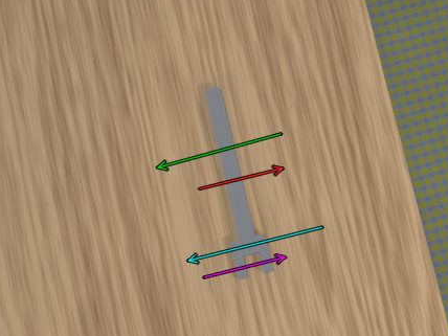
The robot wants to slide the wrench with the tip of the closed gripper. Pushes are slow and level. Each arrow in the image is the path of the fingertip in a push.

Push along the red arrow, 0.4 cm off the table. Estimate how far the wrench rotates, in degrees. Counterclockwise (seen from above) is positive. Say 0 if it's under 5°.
-36
